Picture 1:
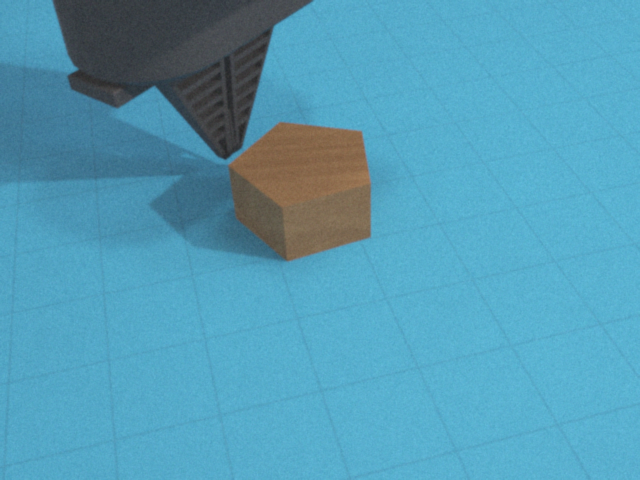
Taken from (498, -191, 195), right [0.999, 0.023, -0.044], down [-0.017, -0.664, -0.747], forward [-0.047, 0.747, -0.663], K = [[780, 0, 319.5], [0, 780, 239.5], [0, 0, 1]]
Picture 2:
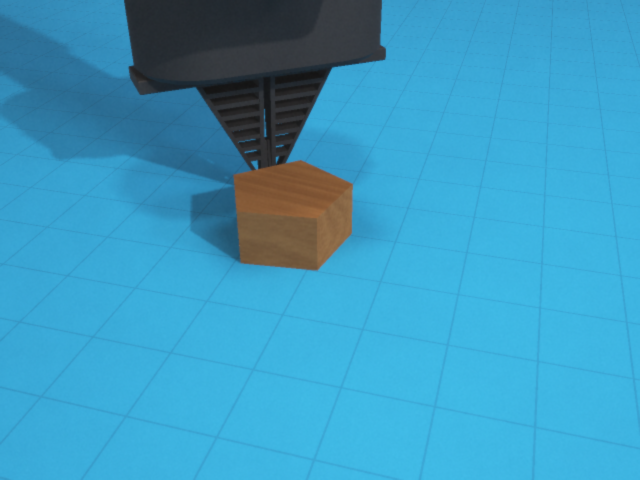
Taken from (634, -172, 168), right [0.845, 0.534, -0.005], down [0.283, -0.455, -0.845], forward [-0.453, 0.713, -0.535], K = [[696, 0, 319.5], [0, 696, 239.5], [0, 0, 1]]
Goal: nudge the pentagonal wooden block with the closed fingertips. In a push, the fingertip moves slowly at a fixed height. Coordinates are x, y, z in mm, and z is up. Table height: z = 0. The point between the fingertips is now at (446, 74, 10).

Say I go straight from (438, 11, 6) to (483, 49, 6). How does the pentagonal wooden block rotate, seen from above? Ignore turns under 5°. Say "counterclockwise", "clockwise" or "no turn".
no turn
